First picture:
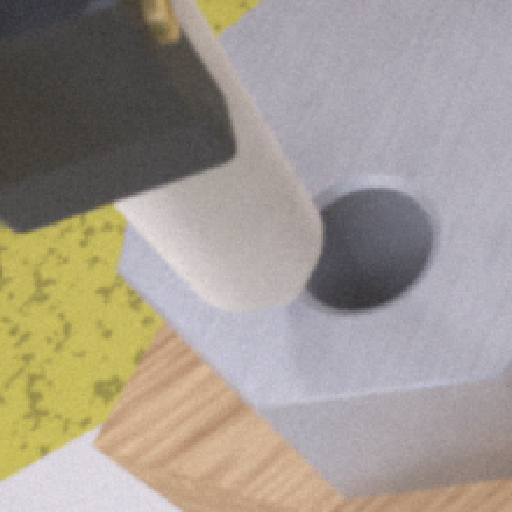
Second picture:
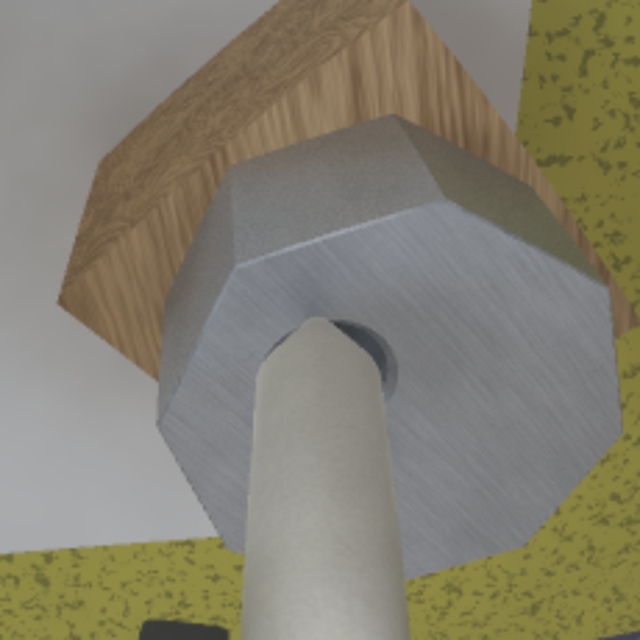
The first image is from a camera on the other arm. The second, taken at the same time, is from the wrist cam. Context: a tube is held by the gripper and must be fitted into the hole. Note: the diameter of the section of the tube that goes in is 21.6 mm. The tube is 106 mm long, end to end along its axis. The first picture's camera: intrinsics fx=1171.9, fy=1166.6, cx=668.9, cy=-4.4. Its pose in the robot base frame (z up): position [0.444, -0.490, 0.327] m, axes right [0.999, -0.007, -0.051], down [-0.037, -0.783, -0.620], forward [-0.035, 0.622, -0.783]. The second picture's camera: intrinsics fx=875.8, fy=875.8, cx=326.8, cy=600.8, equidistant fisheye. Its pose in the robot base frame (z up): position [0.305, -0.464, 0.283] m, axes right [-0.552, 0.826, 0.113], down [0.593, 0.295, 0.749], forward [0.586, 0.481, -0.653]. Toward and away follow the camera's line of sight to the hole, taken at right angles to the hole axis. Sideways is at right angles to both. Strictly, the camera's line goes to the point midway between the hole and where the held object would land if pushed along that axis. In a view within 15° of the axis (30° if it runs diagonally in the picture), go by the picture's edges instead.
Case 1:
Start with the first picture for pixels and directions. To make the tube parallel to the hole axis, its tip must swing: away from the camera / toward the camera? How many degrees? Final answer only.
toward, 5°
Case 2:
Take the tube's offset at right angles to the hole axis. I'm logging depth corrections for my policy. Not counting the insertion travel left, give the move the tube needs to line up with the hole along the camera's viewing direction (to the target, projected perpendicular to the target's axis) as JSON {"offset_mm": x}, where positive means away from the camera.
{"offset_mm": 2}
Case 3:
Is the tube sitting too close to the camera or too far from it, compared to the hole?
Too close
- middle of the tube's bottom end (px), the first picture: (285, 288)
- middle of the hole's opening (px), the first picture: (362, 242)
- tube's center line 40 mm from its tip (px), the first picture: (213, 190)
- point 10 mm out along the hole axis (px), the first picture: (347, 216)
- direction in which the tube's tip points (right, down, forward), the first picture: [-0.01, 0.56, 0.83]
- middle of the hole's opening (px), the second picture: (329, 379)
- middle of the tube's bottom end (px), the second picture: (317, 328)
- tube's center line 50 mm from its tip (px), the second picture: (321, 510)
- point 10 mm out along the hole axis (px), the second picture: (335, 408)
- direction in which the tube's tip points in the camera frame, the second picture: [-0.02, -0.76, 0.65]
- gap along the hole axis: 4 mm
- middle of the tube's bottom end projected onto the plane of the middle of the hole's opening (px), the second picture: (315, 318)
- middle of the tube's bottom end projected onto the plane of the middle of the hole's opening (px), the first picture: (292, 298)
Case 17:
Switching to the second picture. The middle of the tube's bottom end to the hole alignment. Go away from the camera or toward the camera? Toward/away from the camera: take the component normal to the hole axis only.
away
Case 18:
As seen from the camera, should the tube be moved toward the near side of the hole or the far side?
far
